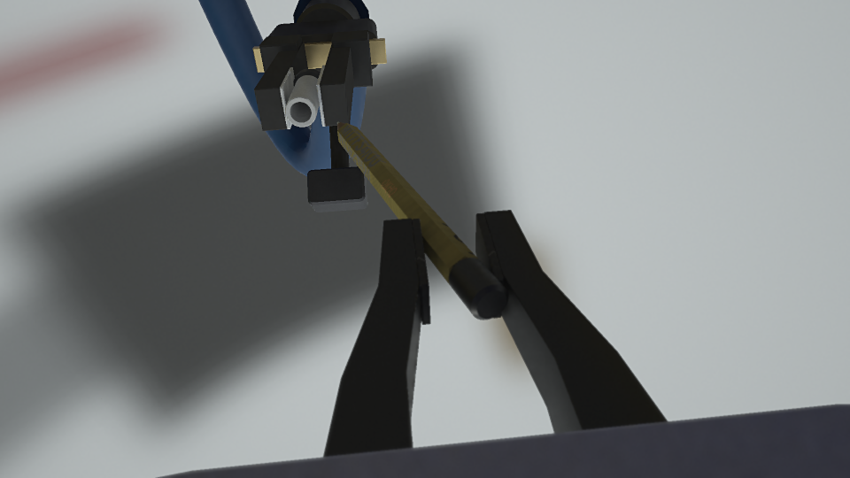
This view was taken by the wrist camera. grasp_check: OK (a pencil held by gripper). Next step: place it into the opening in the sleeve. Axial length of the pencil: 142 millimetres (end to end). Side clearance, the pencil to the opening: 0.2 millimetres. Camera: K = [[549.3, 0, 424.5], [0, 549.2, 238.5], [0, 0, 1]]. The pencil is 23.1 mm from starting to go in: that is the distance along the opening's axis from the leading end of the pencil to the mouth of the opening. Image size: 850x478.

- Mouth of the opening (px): [300, 112]
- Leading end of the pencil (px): [338, 122]
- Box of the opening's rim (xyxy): [289, 101, 311, 122]
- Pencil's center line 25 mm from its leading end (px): [353, 140]
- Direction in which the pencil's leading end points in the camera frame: [-0.37, -0.46, 0.81]
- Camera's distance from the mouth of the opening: 26.9 cm
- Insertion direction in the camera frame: [-0.08, -0.51, 0.86]
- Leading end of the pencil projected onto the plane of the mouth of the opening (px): [340, 106]

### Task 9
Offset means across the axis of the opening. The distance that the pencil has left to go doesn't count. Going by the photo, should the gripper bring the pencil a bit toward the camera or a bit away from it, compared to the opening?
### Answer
A bit away from the camera, 8 mm.

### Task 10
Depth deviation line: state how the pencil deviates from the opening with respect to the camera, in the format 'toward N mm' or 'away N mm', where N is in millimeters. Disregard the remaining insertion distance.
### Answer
toward 8 mm

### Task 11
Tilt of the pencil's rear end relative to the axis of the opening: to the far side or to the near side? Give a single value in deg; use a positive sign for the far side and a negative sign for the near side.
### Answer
-6.9

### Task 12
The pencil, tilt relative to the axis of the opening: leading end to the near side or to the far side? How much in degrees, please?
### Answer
6.9° to the far side

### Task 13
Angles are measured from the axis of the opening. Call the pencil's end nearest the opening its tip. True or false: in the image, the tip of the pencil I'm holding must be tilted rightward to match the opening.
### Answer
True
